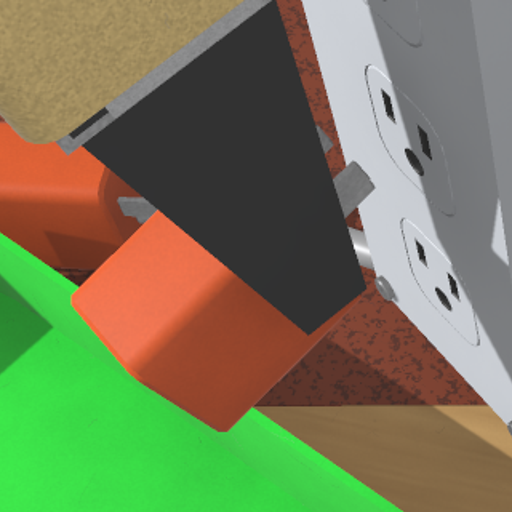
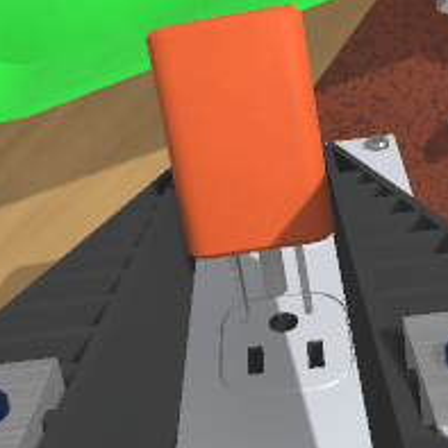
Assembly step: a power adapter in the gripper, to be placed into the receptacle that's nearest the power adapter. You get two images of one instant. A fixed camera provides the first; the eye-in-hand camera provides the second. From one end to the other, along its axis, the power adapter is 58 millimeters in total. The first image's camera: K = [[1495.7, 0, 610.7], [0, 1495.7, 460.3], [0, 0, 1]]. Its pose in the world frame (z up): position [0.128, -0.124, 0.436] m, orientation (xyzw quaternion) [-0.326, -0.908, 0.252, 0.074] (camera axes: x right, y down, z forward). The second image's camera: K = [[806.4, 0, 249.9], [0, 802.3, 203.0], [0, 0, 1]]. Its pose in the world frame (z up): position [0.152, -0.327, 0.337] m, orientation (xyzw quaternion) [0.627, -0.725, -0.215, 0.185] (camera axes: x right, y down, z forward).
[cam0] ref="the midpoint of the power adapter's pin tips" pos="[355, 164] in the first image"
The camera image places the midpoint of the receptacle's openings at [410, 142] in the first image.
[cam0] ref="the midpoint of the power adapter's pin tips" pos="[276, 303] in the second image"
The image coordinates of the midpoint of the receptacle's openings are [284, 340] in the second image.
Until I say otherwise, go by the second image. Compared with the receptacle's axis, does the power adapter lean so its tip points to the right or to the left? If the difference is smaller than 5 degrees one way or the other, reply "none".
none
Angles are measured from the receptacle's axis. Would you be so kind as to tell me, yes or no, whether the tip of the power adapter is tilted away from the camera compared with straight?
No
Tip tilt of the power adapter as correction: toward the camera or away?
As correction, the tip should be tilted 19° away from the camera.
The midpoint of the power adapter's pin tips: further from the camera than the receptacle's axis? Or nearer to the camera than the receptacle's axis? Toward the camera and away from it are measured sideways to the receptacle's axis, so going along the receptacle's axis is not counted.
nearer
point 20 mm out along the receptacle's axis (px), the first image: [328, 191]
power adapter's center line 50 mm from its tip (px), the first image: [176, 341]
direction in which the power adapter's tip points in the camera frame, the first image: [0.71, -0.71, 0.02]
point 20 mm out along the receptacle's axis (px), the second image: [272, 267]
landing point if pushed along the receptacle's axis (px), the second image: [284, 349]
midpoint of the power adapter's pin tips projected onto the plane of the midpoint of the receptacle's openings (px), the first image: [408, 132]
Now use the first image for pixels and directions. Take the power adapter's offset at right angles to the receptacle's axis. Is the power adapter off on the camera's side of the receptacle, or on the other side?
the camera's side
